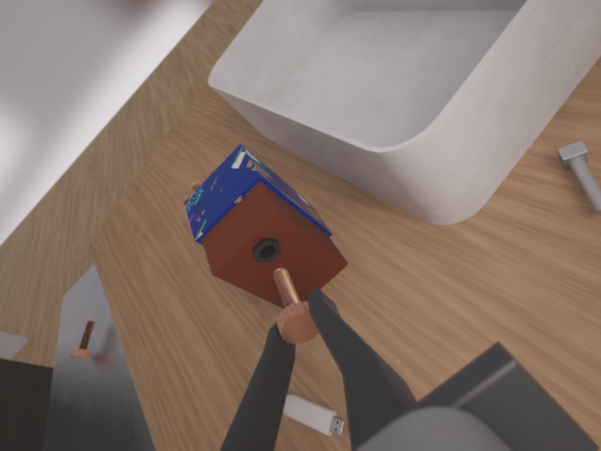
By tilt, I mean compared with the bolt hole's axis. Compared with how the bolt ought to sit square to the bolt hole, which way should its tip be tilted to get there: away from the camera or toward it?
Toward it
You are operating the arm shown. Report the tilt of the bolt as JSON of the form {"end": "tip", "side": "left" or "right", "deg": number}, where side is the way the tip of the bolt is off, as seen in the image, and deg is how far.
{"end": "tip", "side": "right", "deg": 3}
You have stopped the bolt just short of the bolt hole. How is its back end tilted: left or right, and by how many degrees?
Left, 3°
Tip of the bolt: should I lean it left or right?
Left.
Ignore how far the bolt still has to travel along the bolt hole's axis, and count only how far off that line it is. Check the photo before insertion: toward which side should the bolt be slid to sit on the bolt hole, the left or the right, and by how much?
The left, 1 mm
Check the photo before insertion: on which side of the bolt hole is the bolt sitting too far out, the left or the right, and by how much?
The right, 1 mm
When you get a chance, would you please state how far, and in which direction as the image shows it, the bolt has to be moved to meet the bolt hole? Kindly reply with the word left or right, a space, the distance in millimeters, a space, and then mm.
left 1 mm
